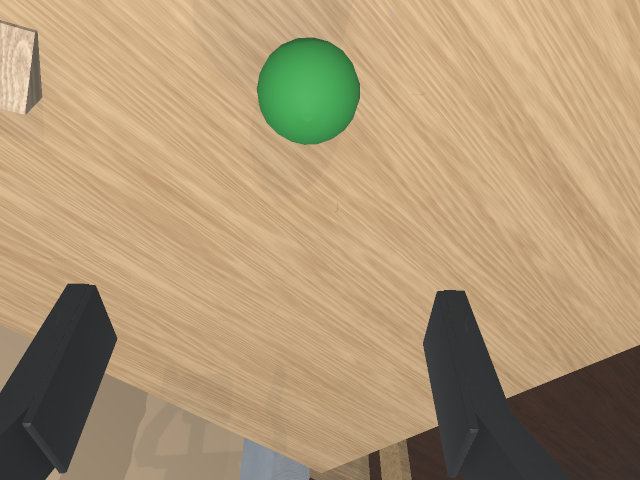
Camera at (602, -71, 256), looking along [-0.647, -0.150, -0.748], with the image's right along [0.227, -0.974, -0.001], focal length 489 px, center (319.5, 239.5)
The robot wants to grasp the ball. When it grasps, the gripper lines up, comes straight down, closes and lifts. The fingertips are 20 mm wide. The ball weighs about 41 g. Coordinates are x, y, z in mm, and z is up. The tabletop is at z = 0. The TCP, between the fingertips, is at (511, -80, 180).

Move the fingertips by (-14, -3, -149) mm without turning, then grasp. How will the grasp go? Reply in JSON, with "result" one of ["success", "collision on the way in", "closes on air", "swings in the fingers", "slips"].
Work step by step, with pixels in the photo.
Open fingertips: (216, 94) and (374, 97)
Their height above the table: 31 mm
Way in: clear.
The fingers overlap it by 20 mm from their tips.
Width at the pads: 49 mm
Once gripped, the pads press on it about 10° from head-on.
Weight: about 41 g
Center of mass: (308, 92), 1 mm horizontally from the middle of where it's gripped
The pads can hold that.
Answer: {"result": "success"}
